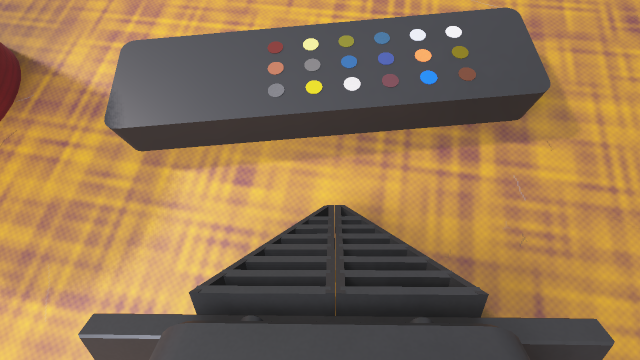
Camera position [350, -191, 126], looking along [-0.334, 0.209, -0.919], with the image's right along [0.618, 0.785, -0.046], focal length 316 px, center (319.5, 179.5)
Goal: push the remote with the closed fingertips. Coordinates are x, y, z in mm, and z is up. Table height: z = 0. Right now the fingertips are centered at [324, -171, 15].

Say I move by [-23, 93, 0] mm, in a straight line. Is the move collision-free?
No.
